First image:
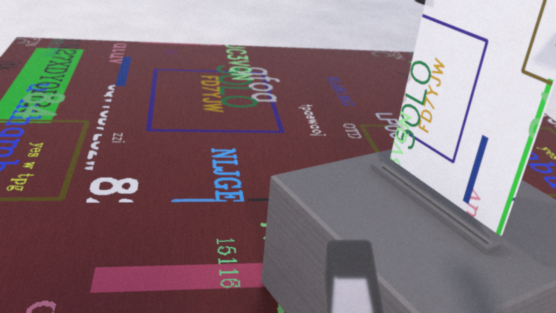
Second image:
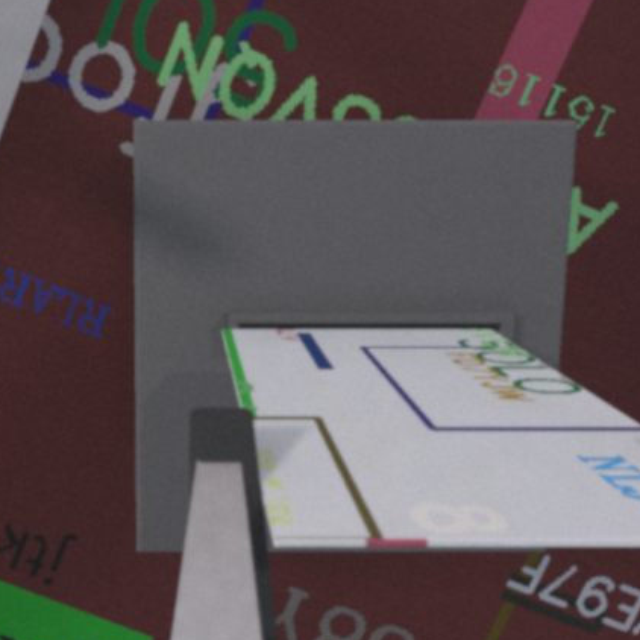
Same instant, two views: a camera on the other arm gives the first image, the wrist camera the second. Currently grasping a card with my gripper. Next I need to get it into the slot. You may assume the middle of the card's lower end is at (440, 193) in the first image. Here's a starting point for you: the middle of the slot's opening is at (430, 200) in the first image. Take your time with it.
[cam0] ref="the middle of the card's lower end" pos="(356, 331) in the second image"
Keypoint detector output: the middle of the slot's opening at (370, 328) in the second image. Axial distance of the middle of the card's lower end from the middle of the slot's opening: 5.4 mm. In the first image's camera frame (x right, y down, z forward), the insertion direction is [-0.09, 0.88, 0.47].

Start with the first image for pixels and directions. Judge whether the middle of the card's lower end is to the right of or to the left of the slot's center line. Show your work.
Leading end at (440, 193), slot at (430, 200)
Gap along the axis ≈ 5.4 mm
Pushed straight in, it lands at (437, 206)
Its miss has a component of 8.2 px to the right
Scale that way ≈ 2.9 px/mm
Offset = 8.2 / 2.9 = 2.8 mm
Final answer: Right
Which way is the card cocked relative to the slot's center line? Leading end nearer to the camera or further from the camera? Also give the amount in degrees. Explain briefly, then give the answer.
Leading end at (440, 193)
50 mm back along its center line: (478, 56)
If it were straight, that would be at (474, 56)
The difference has a component of 1.1 px further from the camera
At about 0.9 px/mm, that's 1.1 / 0.9 = 1.2 mm
Its back end leans asin(1.2 / 50) = 1° that way, so its leading end points nearer to the camera
Final answer: 1° nearer
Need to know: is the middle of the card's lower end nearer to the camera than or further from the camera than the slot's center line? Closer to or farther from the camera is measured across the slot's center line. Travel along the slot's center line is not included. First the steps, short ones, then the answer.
The first image: leading end at (440, 193), slot at (430, 200)
The second image: leading end at (356, 331), slot at (370, 328)
Let g be the gap along the axis, d the offset away from the first image's camera, and s the offset to the right in the first image
s ≈ 2.8 mm
In the first image it looks 3.1 mm out along the axis: 0.87 g + 0.5 d = 3.1
In the second image it looks -1.6 mm out along the axis: 0.31 g + 0.94 d - 0.16 s = -1.6
Solving: g = 5.3 mm, d = -3.0 mm
Final answer: Nearer
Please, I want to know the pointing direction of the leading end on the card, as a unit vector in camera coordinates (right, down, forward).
[-0.11, 0.89, 0.45]
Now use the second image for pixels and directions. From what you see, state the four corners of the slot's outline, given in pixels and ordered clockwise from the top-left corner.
(243, 325), (497, 325), (496, 331), (243, 331)
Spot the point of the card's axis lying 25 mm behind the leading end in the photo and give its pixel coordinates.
(388, 367)
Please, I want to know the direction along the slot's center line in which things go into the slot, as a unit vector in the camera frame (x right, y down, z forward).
[0.00, -0.16, 0.99]
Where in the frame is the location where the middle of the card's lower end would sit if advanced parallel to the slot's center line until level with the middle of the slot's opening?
(350, 325)
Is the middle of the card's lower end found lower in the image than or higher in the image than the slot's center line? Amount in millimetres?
0.6 mm higher
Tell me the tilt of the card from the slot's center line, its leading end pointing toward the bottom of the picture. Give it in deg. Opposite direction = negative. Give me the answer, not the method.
-2
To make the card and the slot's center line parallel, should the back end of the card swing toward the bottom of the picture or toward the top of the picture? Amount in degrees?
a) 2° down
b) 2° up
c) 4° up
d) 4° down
b
